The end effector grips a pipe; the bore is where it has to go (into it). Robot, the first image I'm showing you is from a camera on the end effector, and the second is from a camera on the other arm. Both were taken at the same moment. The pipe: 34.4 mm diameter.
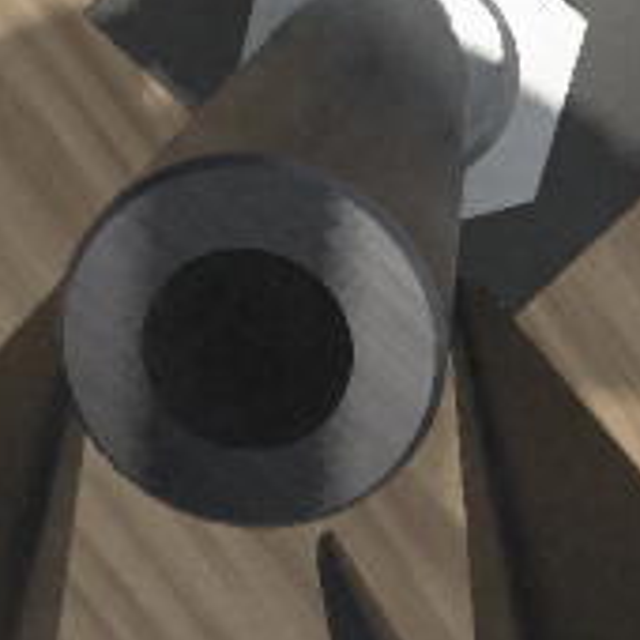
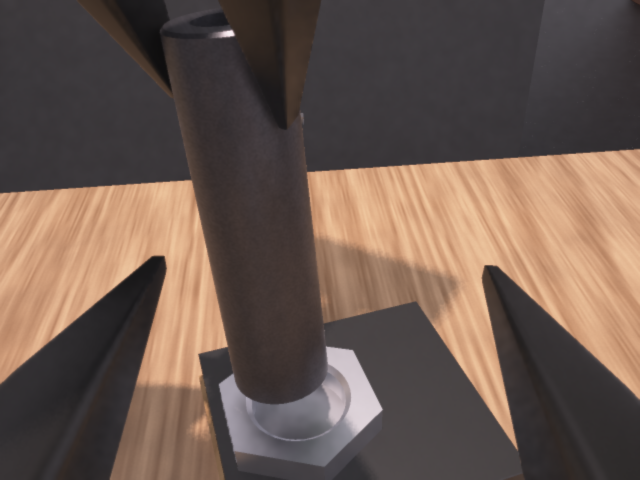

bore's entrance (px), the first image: (403,76)
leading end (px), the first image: (364,90)
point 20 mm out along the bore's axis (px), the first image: (406,103)
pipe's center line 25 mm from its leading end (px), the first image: (350,121)
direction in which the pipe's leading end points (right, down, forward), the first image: [0.14, -0.26, 0.95]
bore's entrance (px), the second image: (298,396)
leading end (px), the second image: (281,369)
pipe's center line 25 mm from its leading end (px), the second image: (272,315)
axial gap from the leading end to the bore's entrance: 1.13 cm
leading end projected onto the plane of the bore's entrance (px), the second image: (283,390)
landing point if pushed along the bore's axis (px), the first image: (363,76)
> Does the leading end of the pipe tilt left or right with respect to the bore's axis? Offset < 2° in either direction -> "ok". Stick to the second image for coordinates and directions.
right
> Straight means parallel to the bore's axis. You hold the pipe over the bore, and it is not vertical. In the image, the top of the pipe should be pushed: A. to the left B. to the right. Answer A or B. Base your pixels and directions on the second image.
B
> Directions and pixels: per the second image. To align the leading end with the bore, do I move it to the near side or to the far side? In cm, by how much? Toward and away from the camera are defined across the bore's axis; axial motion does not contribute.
0.38 cm to the near side
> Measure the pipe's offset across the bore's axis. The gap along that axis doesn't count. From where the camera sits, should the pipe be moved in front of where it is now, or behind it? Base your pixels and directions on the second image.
in front
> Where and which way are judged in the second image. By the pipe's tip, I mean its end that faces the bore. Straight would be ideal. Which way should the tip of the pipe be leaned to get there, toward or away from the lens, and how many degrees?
Away from the lens, 5°
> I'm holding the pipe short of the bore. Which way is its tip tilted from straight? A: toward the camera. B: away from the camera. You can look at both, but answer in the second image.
A
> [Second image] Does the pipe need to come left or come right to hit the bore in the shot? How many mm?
Right, 5.4 mm
